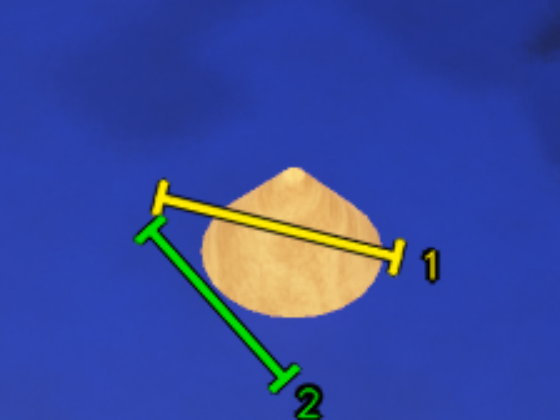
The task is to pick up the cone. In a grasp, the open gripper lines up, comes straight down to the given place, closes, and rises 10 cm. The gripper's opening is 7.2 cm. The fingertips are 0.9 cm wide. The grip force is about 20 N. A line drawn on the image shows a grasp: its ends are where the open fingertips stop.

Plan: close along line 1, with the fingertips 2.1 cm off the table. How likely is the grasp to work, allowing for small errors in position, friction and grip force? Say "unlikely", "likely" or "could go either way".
unlikely
